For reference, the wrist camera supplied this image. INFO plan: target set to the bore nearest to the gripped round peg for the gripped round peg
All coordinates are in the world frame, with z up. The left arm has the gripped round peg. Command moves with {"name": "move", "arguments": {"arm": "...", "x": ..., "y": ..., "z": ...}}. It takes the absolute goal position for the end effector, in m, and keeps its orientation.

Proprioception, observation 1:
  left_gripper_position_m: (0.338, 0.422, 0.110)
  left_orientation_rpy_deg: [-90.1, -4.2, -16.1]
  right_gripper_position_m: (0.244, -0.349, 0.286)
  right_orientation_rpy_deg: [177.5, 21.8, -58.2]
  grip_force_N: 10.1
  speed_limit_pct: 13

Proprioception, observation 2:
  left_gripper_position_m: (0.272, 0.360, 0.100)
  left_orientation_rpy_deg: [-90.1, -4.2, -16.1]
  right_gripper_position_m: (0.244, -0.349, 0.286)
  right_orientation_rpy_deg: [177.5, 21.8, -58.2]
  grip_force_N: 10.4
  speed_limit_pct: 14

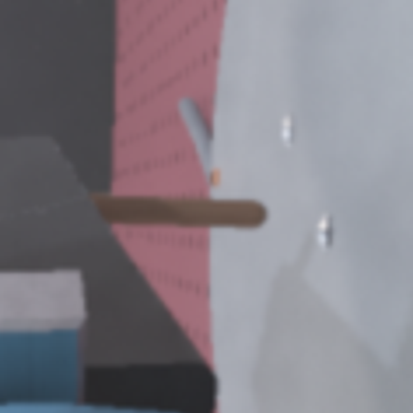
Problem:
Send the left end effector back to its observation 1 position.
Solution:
{"name": "move", "arguments": {"arm": "left", "x": 0.338, "y": 0.422, "z": 0.110}}

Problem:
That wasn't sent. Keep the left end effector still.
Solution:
{"name": "move", "arguments": {"arm": "left", "x": 0.272, "y": 0.360, "z": 0.100}}
